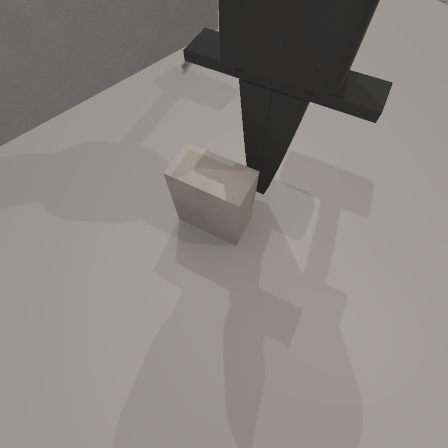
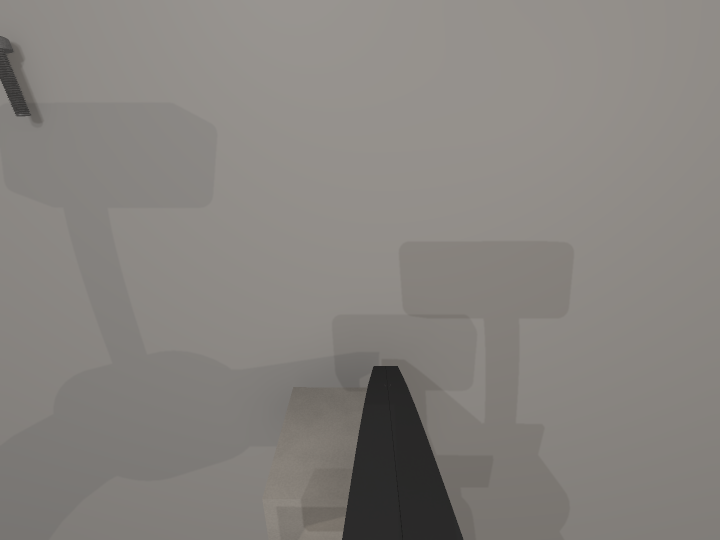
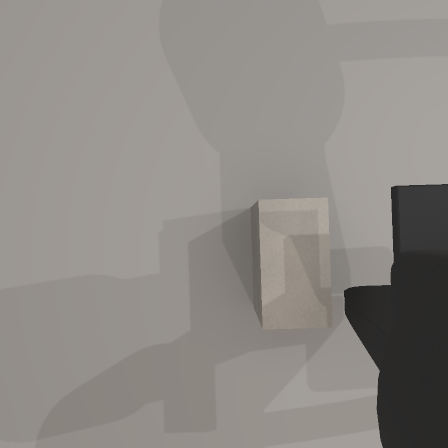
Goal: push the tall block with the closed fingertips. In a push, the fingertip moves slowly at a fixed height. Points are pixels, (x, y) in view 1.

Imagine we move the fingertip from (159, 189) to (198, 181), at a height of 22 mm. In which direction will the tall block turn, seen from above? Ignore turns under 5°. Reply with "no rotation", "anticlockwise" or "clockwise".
clockwise
